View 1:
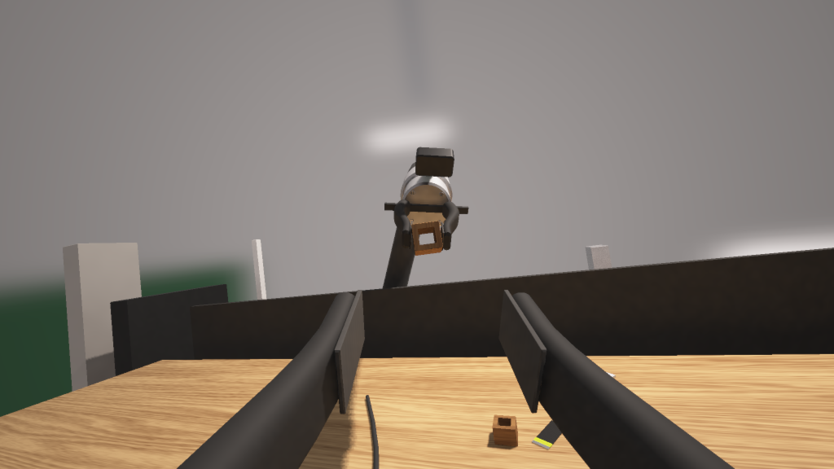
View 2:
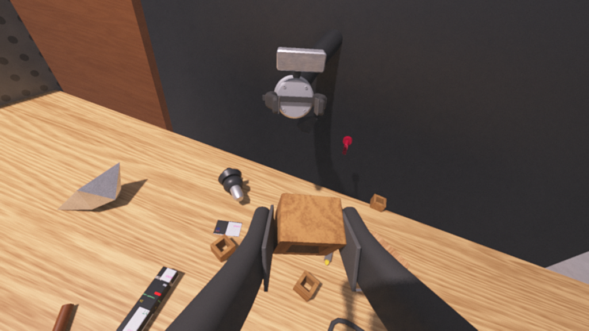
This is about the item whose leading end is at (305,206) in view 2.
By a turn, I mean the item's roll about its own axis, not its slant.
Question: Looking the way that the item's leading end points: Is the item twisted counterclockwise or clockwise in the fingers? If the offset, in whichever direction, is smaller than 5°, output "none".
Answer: Clockwise
